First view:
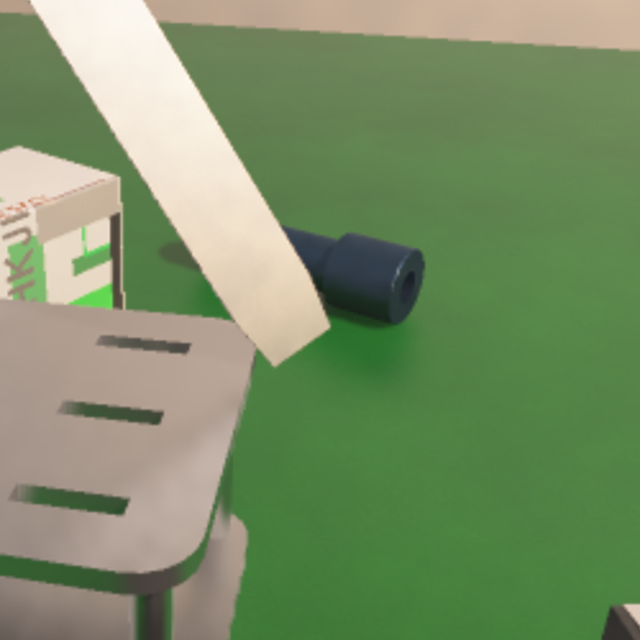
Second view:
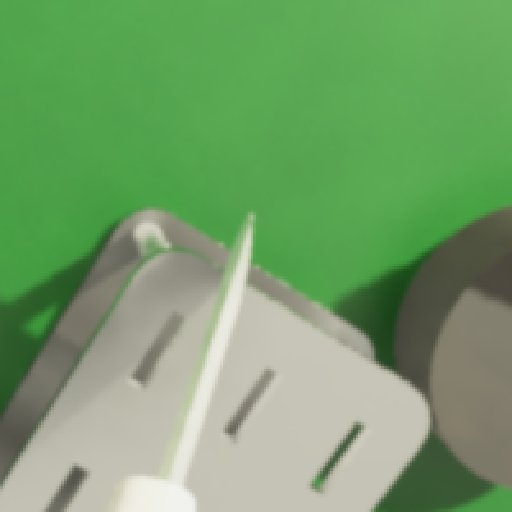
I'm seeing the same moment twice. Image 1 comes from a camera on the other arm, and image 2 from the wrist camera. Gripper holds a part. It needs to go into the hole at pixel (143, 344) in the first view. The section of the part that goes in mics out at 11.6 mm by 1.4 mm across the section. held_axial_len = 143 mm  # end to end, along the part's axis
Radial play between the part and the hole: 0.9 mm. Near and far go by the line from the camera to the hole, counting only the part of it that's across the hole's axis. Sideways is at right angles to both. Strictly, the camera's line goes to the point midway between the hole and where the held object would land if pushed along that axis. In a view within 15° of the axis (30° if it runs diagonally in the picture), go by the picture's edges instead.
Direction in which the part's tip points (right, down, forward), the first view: [0.55, 0.80, 0.26]
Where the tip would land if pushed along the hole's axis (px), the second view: (245, 233)

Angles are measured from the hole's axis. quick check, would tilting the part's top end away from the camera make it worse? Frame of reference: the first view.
yes

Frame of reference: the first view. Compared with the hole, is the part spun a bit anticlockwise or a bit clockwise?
anticlockwise

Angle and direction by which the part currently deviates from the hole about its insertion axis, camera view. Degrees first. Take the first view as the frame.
30° counterclockwise
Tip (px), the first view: (301, 346)
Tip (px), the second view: (248, 237)
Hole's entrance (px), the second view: (158, 351)
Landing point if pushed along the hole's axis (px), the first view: (300, 364)

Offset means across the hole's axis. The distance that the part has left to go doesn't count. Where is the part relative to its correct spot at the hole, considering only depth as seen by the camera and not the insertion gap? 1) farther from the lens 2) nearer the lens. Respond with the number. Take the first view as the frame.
2

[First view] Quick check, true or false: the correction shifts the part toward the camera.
False
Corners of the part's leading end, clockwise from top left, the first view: (272, 366), (328, 326), (330, 327), (274, 367)
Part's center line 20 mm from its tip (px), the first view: (224, 223)

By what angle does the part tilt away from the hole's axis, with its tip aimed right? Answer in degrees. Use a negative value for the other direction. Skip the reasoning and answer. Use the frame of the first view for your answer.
33

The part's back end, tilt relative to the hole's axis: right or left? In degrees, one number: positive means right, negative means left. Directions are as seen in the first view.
-33
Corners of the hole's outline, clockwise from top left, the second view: (173, 310), (190, 320), (144, 391), (127, 381)
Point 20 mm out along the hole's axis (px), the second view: (174, 388)
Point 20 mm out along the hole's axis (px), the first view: (140, 212)

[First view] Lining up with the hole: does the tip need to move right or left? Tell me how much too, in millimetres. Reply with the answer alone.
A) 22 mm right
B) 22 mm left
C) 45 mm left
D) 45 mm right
B

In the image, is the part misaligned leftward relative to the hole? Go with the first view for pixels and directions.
No
